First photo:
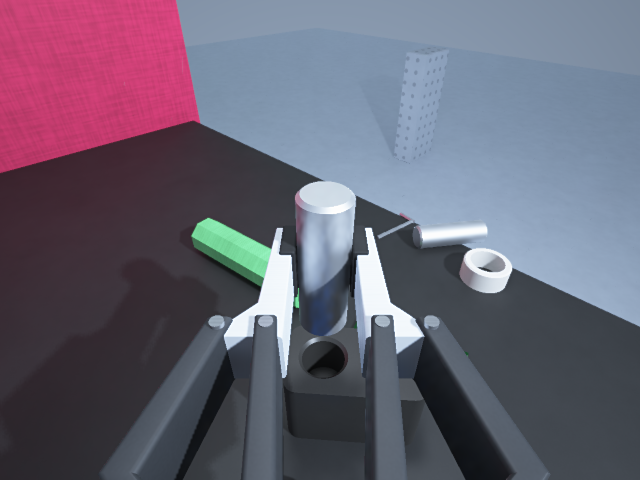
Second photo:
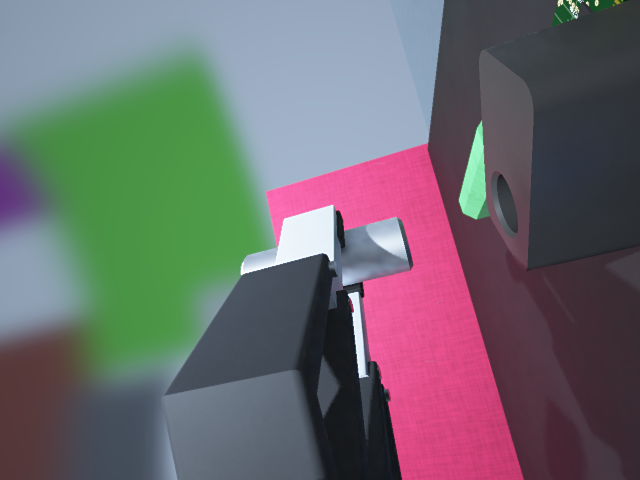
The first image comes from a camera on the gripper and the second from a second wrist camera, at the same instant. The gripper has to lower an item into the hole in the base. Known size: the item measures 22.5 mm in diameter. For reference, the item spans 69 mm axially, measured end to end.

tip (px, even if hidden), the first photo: (322, 319)
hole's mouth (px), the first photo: (323, 356)
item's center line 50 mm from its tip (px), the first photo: (324, 234)
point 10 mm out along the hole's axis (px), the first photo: (323, 345)
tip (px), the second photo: (407, 242)
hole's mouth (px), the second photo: (503, 204)
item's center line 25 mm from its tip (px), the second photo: (347, 257)
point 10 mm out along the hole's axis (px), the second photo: (477, 211)
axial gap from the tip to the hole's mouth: 40.1 mm
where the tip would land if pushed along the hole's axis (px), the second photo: (511, 216)
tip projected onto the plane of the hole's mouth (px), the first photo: (322, 369)
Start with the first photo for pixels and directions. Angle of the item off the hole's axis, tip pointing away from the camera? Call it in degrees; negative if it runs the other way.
0
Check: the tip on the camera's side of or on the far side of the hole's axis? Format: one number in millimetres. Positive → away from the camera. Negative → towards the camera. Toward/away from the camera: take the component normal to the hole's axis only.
-8.0
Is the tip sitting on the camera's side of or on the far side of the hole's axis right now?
camera's side
